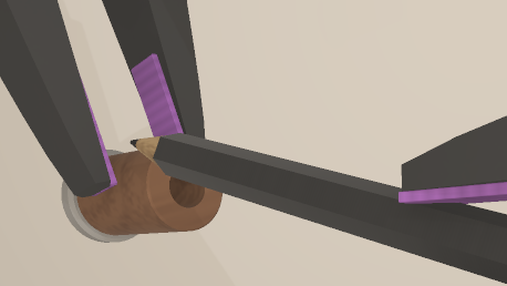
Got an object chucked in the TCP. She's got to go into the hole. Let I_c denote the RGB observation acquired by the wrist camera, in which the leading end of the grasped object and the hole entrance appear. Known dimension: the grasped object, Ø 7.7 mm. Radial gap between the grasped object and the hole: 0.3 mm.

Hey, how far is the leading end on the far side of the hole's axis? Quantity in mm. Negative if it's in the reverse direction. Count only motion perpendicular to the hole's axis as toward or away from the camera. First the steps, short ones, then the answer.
Leading end at [131, 142], hole at [187, 187]
Gap along the axis ≈ 0.2 mm
Pushed straight in, it lands at [131, 142]
Its miss has a component of 45.7 px to the near side
Scale that way ≈ 4.59 px/mm
Offset = 45.7 / 4.59 = 10.0 mm
Answer: -10.0

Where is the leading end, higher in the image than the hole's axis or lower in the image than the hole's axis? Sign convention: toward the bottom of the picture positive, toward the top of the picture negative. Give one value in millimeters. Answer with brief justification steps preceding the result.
Leading end at [131, 142], hole at [187, 187]
Gap along the axis ≈ 0.2 mm
Pushed straight in, it lands at [131, 142]
Its miss has a component of 53.0 px toward the top of the picture
Scale that way ≈ 5.33 px/mm
Offset = 53.0 / 5.33 = 9.9 mm
Answer: -9.9

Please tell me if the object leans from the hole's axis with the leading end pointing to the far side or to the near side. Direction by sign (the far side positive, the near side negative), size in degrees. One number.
4

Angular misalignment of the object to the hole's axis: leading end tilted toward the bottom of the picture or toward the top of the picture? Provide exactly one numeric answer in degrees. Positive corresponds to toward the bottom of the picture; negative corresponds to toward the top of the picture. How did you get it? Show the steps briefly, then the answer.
Leading end at [131, 142]
50 mm back along its center line: [315, 194]
If it were straight, that would be at [324, 102]
The difference has a component of 89.1 px toward the bottom of the picture
At about 7.17 px/mm, that's 89.1 / 7.17 = 12.4 mm
Its tail end leans asin(12.4 / 50) = 14° that way, so its leading end points toward the top of the picture
Answer: -14
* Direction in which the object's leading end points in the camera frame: [-0.75, -0.24, 0.61]
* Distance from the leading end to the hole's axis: 14.1 mm
